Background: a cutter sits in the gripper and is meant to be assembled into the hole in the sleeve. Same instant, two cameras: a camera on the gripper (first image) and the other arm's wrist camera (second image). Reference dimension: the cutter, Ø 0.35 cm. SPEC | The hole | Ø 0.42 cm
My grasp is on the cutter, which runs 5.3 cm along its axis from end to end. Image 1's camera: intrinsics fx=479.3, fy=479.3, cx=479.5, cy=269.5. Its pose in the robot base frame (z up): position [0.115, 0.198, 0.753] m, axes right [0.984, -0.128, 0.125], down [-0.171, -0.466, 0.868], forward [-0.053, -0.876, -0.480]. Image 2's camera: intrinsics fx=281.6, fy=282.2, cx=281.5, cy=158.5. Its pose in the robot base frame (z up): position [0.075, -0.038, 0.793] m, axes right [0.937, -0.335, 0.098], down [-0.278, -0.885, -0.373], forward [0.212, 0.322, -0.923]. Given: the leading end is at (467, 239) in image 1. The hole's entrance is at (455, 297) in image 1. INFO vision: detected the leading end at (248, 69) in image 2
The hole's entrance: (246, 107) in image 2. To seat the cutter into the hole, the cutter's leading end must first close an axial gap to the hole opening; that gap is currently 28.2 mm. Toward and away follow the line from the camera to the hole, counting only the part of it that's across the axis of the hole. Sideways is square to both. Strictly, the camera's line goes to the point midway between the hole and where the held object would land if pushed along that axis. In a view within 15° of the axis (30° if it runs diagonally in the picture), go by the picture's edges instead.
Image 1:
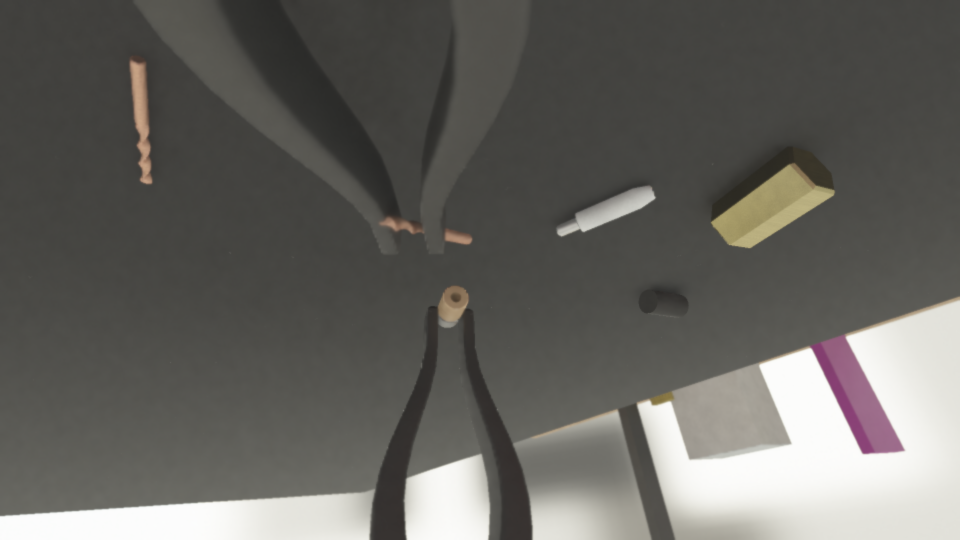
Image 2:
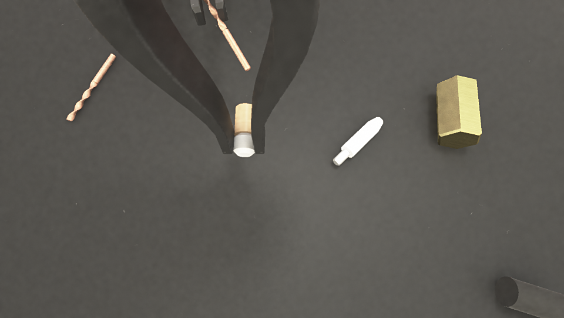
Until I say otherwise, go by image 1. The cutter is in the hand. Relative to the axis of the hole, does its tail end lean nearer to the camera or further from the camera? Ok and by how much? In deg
Nearer, 35°
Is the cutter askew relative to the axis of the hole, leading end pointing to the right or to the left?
Right
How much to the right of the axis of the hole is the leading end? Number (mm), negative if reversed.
-4.5
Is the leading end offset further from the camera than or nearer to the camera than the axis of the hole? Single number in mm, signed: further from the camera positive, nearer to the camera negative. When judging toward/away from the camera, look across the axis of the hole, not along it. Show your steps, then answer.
Image 1: leading end at (467, 239), hole at (455, 297)
Image 2: leading end at (248, 69), hole at (246, 107)
Let g be the gap along the axis, d the offset away from image 1's camera, and s the offset to the right in image 1
s ≈ -4.5 mm
In image 1 it looks 19.3 mm out along the axis: 0.4 g + 0.92 d + 0.03 s = 19.3
In image 2 it looks 20.6 mm out along the axis: 0.89 g - 0.39 d + 0.22 s = 20.6
Solving: g = 28.2 mm, d = 8.9 mm
So: +8.9
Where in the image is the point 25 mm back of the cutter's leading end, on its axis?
(436, 232)
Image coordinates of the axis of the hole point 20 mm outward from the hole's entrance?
(465, 276)
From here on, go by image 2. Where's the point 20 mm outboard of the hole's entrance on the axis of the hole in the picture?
(247, 72)
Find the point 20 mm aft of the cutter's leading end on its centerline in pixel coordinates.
(228, 36)
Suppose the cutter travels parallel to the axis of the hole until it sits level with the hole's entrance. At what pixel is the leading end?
(246, 116)
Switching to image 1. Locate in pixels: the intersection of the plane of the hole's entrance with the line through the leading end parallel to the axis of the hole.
(453, 273)
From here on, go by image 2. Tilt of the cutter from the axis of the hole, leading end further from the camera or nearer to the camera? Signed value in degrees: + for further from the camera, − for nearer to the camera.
+21
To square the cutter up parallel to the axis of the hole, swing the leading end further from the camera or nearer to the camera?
Nearer
